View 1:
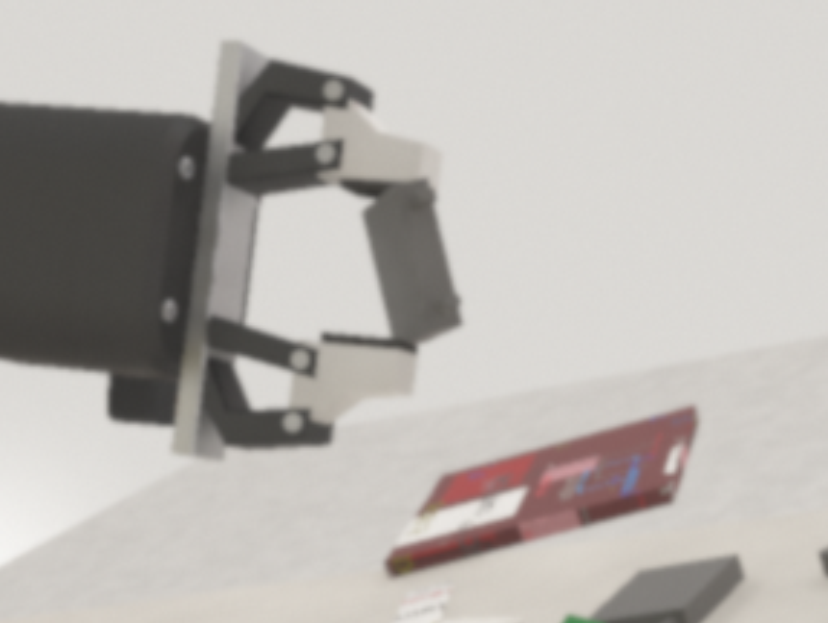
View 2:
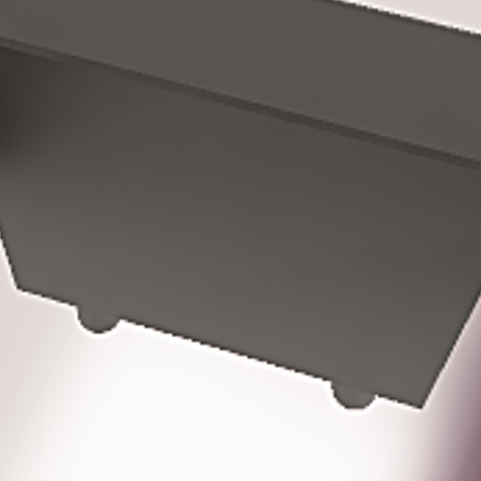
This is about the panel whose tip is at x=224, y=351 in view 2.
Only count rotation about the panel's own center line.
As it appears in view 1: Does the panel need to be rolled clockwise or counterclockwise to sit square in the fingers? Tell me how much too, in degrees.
20.7° clockwise
